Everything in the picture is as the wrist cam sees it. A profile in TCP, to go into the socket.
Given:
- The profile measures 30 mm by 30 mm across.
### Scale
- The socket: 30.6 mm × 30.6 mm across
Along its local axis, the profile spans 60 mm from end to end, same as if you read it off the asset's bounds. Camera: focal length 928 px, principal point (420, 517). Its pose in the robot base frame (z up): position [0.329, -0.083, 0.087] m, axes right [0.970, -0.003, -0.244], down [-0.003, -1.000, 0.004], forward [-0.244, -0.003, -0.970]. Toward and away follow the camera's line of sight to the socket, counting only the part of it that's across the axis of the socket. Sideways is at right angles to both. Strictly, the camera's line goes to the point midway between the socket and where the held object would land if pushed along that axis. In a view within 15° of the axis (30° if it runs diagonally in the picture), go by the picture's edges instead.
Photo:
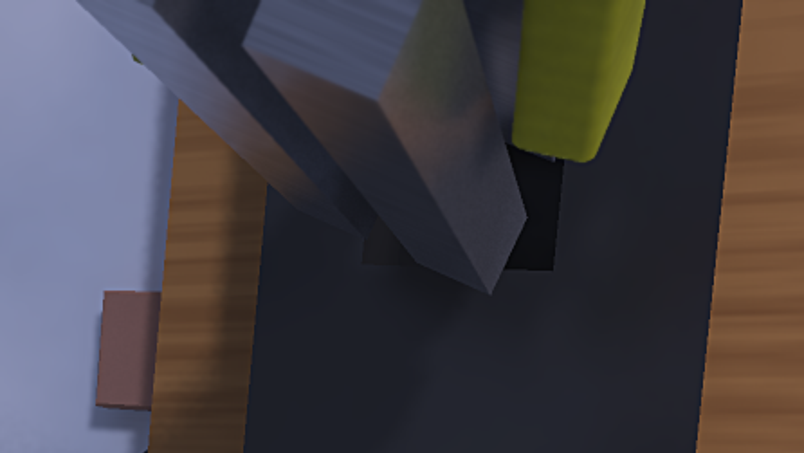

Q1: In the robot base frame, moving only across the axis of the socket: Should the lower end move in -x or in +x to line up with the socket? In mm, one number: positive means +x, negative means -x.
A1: -0.6

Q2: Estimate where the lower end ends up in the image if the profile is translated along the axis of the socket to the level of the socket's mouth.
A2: (468, 197)

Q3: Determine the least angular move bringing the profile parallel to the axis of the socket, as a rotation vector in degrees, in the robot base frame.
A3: [0, -2, 0]

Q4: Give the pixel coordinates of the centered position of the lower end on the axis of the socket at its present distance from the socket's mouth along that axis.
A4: (435, 115)

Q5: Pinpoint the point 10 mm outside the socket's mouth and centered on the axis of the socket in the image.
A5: (450, 143)

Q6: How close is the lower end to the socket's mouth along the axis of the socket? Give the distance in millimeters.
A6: 19.9 mm

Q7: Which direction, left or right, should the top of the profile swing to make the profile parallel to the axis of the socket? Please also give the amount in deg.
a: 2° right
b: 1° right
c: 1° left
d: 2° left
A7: d

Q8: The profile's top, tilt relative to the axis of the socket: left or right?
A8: Right

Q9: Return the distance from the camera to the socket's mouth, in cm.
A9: 15.4 cm

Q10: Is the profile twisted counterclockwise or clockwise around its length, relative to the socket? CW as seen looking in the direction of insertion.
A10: Clockwise

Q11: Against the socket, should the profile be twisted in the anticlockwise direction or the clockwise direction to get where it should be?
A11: anticlockwise

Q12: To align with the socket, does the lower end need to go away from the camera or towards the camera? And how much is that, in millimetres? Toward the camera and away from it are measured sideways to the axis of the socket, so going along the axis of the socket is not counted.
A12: Away, 4.2 mm

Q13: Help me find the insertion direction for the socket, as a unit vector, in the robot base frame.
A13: [0.00, 0.00, -1.00]
